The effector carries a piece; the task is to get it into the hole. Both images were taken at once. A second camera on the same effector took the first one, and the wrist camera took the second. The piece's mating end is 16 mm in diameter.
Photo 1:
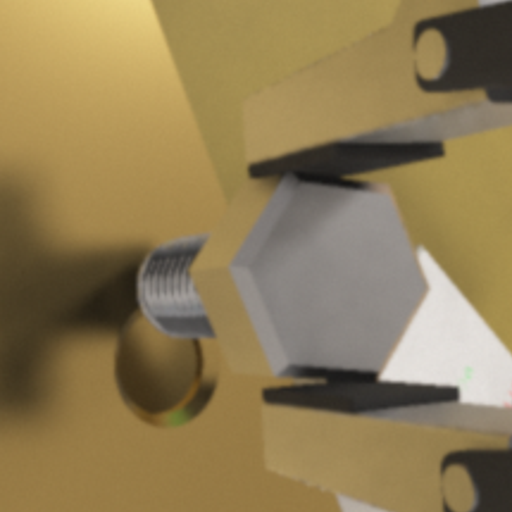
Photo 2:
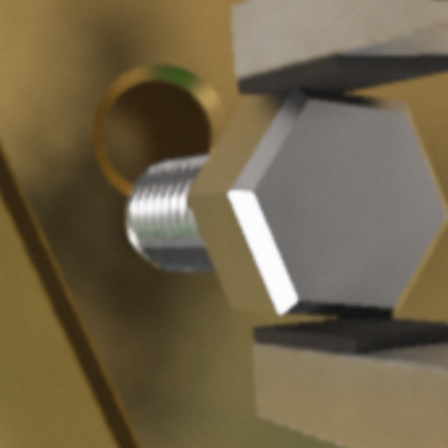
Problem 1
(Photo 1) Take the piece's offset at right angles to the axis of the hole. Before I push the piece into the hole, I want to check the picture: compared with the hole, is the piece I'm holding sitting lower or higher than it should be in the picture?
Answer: higher
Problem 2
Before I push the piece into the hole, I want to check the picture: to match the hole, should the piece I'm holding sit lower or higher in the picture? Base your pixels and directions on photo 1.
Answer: lower
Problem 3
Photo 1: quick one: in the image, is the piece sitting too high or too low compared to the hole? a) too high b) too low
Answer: a
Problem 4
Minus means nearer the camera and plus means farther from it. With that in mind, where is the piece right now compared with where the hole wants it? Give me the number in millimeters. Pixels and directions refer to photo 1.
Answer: -0.6 mm
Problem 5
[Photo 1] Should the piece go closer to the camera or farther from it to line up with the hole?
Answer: Farther
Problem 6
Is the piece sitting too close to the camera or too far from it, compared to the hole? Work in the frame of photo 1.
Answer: Too close
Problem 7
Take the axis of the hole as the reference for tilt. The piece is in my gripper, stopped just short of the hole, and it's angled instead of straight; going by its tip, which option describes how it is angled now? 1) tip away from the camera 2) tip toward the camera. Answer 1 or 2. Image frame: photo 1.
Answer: 1
